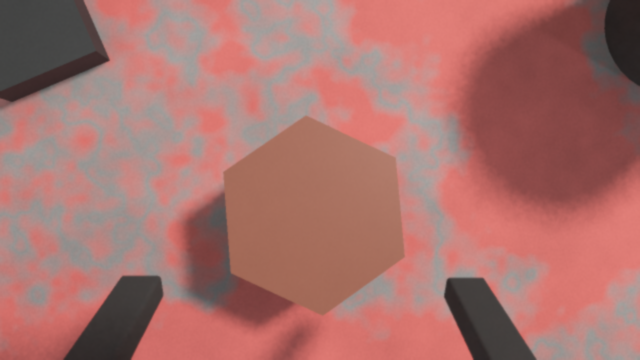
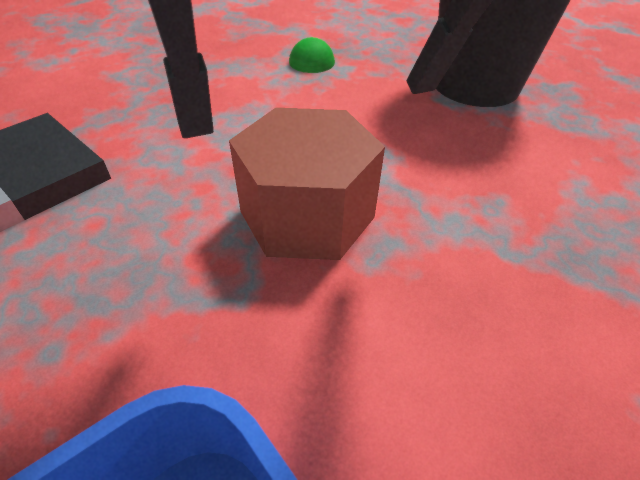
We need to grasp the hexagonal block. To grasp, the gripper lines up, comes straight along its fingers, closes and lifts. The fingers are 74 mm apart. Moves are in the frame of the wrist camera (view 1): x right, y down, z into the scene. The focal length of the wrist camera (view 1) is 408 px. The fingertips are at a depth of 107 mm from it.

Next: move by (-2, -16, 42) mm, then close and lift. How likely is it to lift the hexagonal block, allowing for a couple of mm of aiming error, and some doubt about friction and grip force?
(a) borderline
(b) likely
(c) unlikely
b

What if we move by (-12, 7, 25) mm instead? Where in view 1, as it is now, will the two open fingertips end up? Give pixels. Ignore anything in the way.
(154, 288) and (383, 289)

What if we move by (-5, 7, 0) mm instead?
(145, 312) and (427, 313)

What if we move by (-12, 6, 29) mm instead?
(160, 280) and (382, 281)

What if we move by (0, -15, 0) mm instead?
(163, 227) and (444, 230)

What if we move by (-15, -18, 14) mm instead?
(129, 211) and (379, 213)
